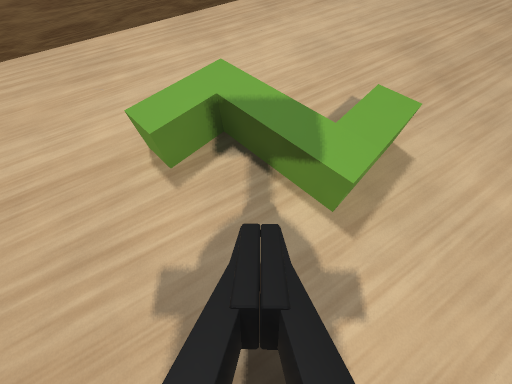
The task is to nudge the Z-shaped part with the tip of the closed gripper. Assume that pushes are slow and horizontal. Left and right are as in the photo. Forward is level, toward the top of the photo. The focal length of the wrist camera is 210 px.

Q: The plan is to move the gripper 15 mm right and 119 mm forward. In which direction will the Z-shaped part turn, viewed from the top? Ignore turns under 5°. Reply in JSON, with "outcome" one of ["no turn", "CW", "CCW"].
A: {"outcome": "CCW"}

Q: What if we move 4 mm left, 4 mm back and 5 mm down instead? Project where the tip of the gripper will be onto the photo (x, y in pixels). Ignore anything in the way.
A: (252, 251)

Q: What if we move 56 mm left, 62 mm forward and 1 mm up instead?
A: (168, 141)

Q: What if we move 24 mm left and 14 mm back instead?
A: (204, 273)

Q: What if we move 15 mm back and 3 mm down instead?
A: (260, 276)
